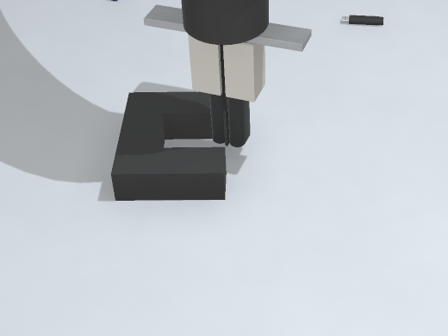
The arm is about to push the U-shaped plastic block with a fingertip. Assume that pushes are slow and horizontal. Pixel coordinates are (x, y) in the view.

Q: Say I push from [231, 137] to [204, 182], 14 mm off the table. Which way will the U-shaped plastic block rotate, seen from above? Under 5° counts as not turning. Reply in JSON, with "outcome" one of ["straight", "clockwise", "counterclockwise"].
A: {"outcome": "clockwise"}
